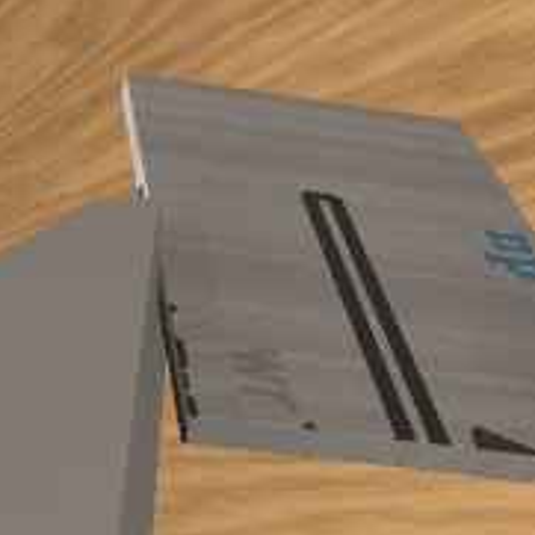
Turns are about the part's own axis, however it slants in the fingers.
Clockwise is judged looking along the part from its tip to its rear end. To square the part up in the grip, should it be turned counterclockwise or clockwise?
clockwise
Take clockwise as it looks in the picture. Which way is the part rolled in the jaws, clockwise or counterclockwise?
clockwise
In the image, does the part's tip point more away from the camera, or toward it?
away
